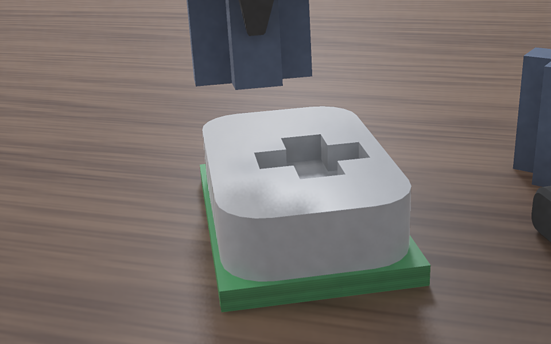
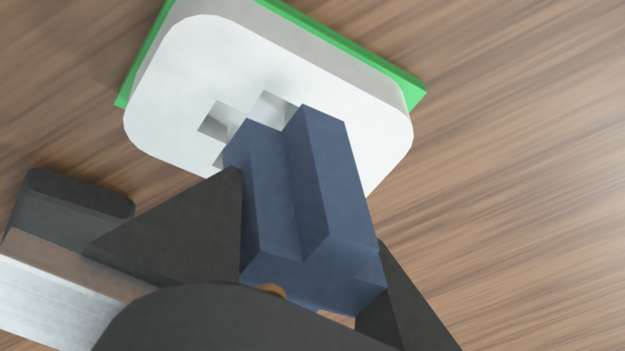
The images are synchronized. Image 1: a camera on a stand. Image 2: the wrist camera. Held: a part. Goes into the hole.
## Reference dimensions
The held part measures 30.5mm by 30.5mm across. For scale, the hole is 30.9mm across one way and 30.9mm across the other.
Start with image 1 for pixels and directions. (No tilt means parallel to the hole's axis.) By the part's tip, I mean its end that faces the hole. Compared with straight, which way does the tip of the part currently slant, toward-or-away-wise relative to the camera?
Toward the camera
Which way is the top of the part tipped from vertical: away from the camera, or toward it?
away
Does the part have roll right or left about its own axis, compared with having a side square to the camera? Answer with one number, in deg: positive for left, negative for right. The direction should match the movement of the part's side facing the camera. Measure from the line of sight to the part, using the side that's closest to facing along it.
-6
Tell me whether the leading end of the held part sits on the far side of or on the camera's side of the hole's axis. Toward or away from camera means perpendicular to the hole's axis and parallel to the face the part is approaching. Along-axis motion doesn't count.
Camera's side
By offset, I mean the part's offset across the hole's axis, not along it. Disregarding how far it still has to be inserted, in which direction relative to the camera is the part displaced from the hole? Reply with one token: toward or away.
toward
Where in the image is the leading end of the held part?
[252, 77]
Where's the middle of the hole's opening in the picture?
[311, 155]
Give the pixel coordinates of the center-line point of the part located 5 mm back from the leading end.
[250, 58]
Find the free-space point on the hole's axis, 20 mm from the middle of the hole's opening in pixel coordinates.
[309, 86]
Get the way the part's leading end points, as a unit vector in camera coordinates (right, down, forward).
[0.06, 0.95, 0.30]
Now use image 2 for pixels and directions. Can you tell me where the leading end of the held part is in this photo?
[289, 156]
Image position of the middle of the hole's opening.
[255, 138]
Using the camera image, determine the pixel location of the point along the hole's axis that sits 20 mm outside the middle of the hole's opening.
[254, 184]
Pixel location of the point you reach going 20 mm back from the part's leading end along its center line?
[299, 216]
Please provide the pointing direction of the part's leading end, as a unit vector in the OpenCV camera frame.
[-0.14, -0.69, 0.71]
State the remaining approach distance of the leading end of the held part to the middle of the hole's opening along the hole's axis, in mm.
24 mm
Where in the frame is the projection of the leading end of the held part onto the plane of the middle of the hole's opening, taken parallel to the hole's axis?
[286, 101]
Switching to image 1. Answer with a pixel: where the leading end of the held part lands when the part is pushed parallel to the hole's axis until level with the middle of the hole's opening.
[256, 158]
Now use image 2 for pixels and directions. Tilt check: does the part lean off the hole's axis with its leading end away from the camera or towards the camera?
Towards
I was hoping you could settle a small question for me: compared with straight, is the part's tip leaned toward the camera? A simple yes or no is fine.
Yes
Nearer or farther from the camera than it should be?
nearer
